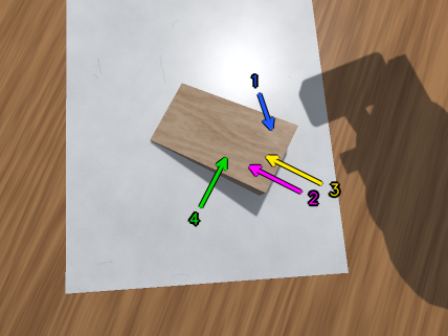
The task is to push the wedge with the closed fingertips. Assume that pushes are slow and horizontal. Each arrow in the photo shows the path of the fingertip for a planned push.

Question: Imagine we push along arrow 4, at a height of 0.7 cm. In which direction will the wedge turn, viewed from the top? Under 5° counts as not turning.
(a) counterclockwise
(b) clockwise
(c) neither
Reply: c
